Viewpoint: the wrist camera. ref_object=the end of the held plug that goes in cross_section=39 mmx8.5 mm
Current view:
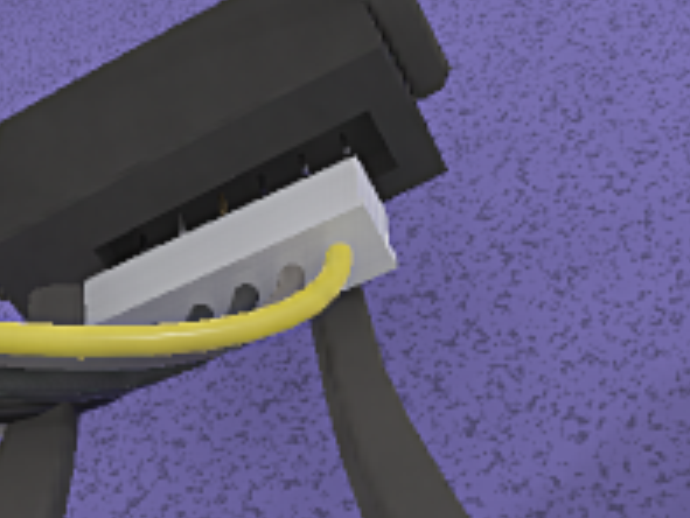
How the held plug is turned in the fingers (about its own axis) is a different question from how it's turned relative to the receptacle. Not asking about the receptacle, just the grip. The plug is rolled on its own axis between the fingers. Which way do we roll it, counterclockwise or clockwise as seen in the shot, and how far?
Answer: Clockwise, 29°
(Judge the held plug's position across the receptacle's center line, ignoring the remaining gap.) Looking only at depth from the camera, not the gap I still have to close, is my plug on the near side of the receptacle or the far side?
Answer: It's on the far side.
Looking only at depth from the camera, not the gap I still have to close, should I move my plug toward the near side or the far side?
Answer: Toward the near side.
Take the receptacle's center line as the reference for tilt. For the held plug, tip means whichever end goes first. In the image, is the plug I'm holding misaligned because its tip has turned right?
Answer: Yes
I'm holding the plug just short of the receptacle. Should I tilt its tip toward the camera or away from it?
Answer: Toward the camera.
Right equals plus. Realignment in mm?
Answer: 2 mm
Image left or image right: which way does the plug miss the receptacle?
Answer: Image left
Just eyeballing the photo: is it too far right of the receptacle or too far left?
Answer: It's too far left.
